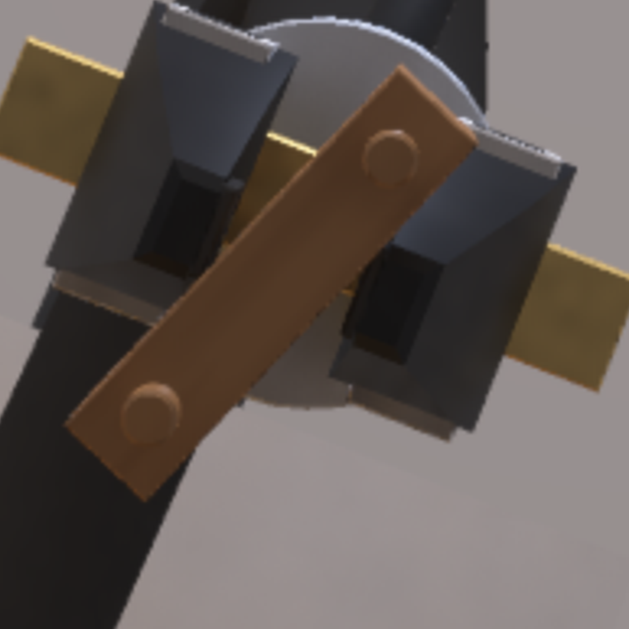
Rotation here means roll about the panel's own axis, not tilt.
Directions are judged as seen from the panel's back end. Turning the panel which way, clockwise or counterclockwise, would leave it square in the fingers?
Clockwise
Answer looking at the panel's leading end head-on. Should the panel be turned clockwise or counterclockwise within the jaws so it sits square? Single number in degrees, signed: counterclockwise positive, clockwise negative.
21.4
